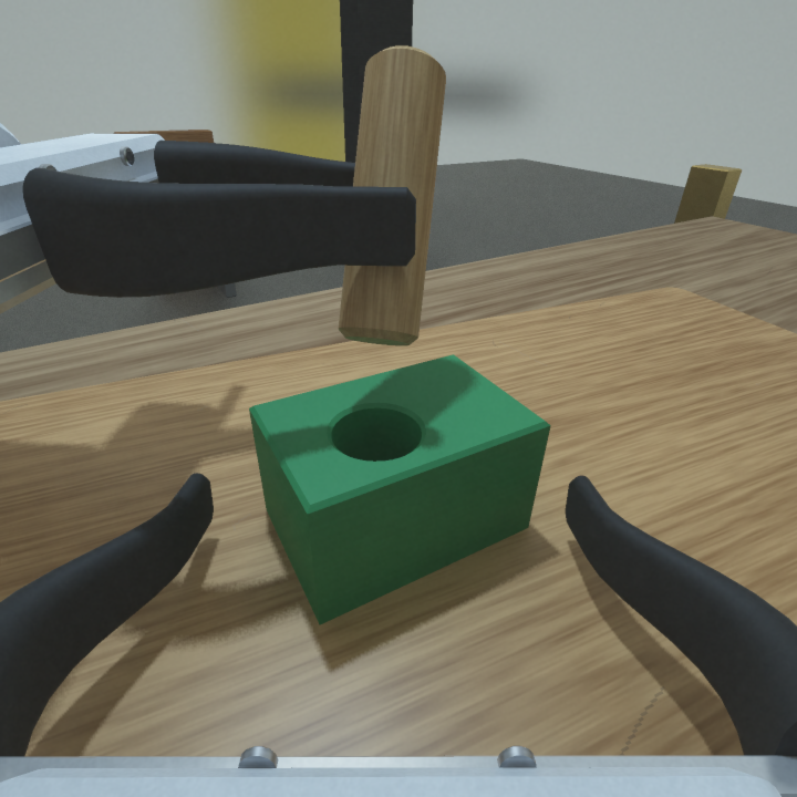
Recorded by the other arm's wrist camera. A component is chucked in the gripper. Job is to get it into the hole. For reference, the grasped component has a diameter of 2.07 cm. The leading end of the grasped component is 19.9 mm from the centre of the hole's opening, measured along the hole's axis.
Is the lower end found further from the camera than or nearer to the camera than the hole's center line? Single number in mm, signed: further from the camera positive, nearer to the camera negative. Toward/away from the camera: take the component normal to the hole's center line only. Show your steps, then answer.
Lower end at [377, 341], hole at [376, 429]
Gap along the axis ≈ 19.9 mm
Pushed straight in, it lands at [378, 406]
Its miss has a component of 23.5 px further from the camera
Scale that way ≈ 2.11 px/mm
Offset = 23.5 / 2.11 = 11.1 mm
Answer: 11.1
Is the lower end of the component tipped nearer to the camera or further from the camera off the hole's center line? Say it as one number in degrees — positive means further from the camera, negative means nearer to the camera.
-31
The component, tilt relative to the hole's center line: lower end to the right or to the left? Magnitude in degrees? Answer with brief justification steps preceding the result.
Lower end at [377, 341]
50 mm back along its center line: [398, 146]
If it were straight, that would be at [376, 119]
The difference has a component of 24.5 px to the right
At about 4.36 px/mm, that's 24.5 / 4.36 = 5.6 mm
Its upper end leans asin(5.6 / 50) = 6° that way, so its lower end points to the left
Answer: left, 6 degrees
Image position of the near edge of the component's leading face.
[380, 338]
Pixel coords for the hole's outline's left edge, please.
[331, 430]
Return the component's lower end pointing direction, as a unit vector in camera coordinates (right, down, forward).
[-0.11, 0.99, 0.02]
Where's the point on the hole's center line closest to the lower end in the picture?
[376, 361]
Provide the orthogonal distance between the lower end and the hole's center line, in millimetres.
11.1 mm
